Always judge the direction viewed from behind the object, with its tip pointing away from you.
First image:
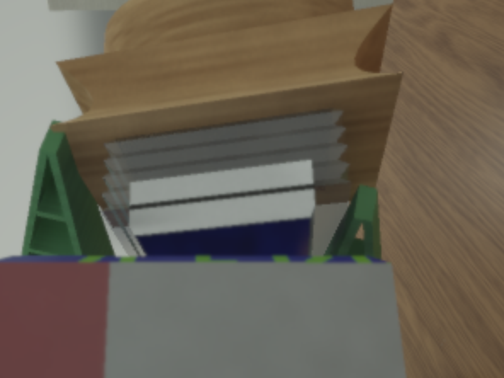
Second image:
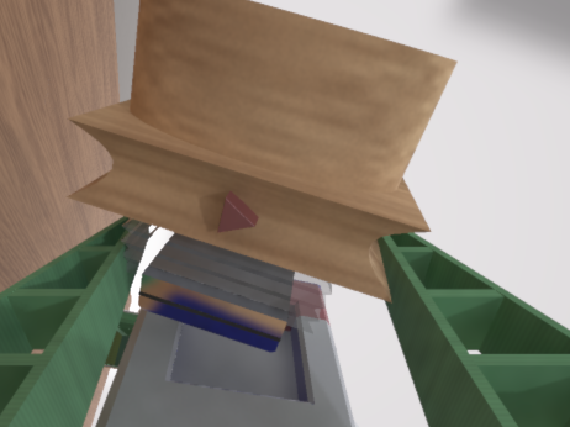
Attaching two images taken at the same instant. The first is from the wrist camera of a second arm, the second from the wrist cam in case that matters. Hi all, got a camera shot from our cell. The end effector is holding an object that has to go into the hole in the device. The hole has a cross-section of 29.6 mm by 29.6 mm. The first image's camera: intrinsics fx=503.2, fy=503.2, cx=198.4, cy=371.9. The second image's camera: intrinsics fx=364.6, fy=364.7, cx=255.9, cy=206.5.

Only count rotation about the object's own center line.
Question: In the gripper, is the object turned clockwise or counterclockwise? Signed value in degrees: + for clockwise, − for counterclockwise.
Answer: 11
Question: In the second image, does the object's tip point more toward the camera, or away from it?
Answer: Away
